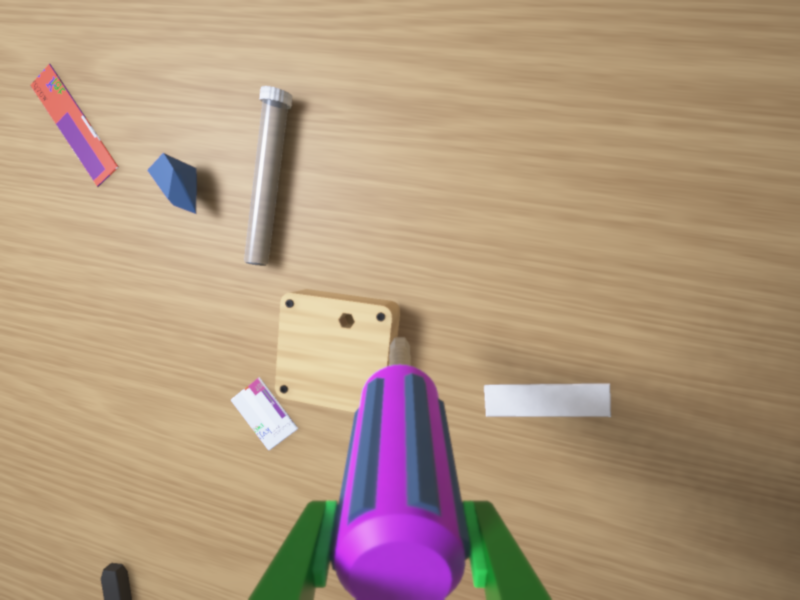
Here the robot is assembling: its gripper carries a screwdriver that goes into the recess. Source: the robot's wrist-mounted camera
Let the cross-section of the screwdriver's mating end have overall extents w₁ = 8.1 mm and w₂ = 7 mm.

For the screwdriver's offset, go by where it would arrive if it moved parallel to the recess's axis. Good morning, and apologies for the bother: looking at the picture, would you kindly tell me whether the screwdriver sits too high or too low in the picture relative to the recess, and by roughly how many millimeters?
Too low, by 3 mm
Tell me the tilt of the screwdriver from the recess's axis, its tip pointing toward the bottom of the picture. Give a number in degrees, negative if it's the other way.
-11
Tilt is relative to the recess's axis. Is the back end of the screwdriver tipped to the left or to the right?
right
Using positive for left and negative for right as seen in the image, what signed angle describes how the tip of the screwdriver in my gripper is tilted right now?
12°
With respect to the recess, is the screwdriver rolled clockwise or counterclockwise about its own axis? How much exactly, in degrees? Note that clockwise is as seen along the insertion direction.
5° counterclockwise
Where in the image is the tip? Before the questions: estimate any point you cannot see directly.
(399, 344)
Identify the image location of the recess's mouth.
(346, 320)
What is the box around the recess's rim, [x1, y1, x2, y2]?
[338, 313, 354, 328]
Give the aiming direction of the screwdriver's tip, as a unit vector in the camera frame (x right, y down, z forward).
[0.00, -0.32, 0.95]
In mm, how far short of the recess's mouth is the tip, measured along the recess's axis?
32 mm
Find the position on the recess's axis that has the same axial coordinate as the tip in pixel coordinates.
(322, 333)
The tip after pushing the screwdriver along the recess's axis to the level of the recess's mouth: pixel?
(413, 329)
